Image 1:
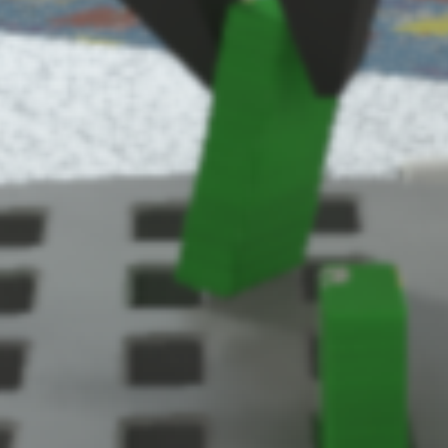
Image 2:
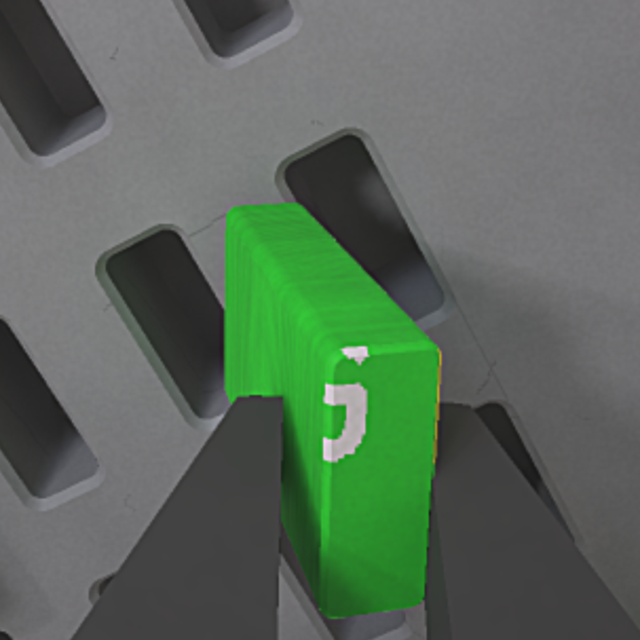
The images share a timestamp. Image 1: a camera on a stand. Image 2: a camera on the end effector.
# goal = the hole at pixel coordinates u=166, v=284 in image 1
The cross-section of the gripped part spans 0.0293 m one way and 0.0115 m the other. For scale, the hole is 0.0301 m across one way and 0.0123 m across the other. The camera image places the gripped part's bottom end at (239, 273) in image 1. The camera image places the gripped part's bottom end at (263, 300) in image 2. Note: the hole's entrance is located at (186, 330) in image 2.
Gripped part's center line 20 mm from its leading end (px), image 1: (262, 163)
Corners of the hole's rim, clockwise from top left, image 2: (98, 264), (172, 226), (272, 394), (200, 429)
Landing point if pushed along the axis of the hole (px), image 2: (263, 296)

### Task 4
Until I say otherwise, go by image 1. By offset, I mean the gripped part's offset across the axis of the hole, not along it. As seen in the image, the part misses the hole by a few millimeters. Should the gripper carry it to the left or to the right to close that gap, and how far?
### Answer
To the left, 13 mm

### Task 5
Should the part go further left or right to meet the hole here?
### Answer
left
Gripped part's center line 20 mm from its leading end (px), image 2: (301, 360)
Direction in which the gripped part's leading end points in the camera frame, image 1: [-0.13, 0.86, 0.49]
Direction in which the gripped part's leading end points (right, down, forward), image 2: [-0.20, -0.23, 0.95]
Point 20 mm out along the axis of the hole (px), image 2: (176, 399)

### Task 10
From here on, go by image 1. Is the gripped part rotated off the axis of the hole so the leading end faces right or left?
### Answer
Left

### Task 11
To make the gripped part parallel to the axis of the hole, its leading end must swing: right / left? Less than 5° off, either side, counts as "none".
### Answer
Right
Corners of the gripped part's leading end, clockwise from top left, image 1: (174, 280), (251, 247), (302, 265), (226, 299)

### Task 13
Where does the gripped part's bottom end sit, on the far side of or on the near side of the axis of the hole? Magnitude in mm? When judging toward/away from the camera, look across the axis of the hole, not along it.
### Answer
1 mm to the near side

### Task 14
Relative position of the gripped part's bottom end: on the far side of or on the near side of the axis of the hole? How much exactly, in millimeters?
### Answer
1 mm to the near side
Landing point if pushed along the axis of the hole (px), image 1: (239, 282)
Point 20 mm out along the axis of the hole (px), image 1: (164, 171)

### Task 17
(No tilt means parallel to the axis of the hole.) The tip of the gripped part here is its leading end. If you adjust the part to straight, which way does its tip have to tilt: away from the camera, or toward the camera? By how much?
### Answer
Toward the camera, 5 degrees

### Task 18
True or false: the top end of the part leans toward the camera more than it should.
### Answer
True

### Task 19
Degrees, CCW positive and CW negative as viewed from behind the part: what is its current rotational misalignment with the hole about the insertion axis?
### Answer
-29°
